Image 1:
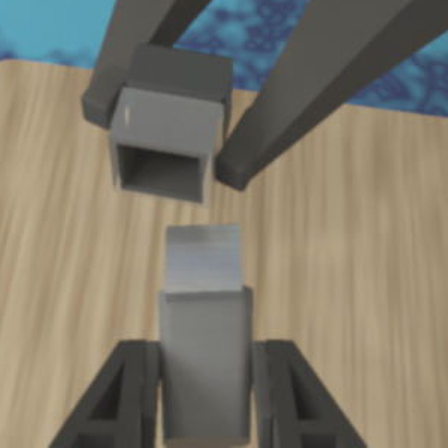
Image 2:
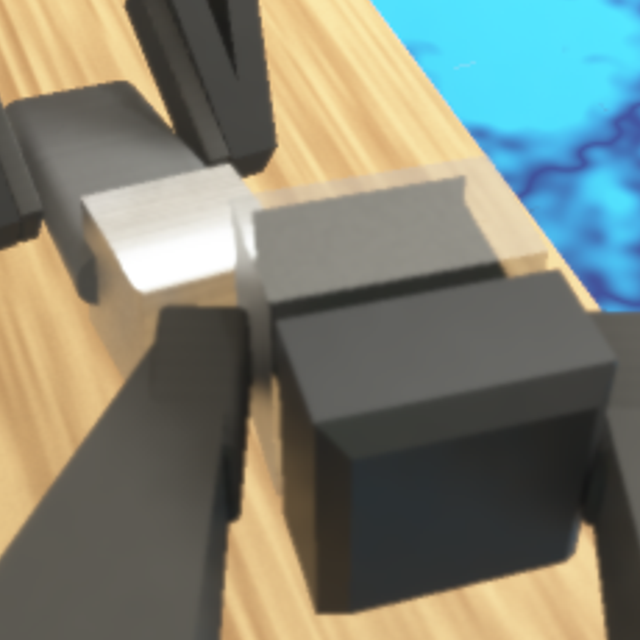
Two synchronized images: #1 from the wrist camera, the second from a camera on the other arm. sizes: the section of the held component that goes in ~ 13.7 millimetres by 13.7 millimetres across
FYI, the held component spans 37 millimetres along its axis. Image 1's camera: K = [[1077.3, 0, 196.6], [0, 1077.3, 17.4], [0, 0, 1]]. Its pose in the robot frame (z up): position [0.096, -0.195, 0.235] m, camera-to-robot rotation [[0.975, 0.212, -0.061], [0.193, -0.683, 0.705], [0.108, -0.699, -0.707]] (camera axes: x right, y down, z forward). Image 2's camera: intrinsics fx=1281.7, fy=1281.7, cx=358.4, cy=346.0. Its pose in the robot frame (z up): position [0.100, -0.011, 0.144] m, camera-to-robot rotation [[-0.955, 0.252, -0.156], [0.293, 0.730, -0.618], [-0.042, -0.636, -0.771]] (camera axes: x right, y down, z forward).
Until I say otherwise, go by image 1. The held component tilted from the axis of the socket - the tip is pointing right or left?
left
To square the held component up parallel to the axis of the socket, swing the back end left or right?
left
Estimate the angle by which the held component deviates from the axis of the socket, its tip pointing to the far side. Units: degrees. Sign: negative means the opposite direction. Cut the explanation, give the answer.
+1.9
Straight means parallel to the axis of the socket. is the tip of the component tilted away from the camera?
yes
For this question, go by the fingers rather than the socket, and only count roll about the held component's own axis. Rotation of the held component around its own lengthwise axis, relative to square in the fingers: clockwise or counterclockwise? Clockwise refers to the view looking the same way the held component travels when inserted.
counterclockwise
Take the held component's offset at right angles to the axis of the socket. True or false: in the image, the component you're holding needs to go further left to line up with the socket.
True
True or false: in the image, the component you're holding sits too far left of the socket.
False
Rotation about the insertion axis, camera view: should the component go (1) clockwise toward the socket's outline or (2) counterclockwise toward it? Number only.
1
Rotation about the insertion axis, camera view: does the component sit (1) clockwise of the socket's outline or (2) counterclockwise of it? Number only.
2
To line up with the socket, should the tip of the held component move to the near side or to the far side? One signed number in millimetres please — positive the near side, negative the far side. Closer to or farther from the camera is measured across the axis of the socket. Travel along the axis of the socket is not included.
+8.2
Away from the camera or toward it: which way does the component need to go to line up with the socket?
toward
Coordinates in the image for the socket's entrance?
[160, 174]
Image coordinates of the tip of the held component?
[205, 241]
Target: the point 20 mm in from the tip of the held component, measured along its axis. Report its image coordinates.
[205, 343]
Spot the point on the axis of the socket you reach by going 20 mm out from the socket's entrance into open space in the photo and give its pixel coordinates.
[134, 270]
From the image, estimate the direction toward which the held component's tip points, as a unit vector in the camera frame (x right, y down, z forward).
[0.00, -0.76, 0.65]
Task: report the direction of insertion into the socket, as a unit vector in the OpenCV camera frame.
[0.20, -0.75, 0.63]
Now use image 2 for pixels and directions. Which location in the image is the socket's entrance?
[359, 277]
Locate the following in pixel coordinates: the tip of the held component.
[219, 334]
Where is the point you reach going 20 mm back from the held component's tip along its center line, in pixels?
[131, 203]
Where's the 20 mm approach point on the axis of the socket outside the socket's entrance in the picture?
[293, 133]
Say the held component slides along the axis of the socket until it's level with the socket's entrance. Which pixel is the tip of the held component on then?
[237, 391]
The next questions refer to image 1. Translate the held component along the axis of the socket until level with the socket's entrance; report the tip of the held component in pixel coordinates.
[212, 210]
